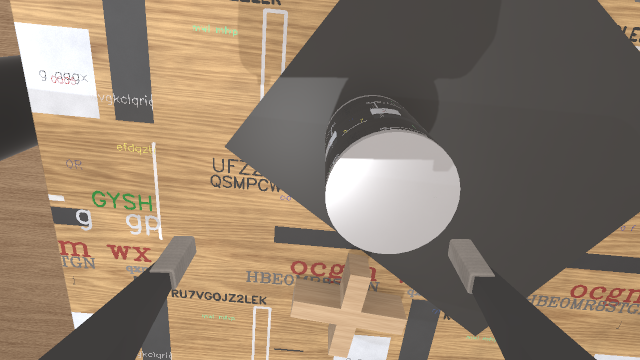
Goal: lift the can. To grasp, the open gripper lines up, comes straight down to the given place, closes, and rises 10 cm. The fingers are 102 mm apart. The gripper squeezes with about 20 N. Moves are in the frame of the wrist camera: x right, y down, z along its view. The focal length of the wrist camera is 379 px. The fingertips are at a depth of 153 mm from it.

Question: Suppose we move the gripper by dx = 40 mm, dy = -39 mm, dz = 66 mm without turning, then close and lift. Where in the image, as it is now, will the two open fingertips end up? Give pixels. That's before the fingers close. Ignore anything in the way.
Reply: (302, 157) and (479, 159)

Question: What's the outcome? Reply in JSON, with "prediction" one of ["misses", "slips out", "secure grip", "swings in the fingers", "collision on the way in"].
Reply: {"prediction": "secure grip"}
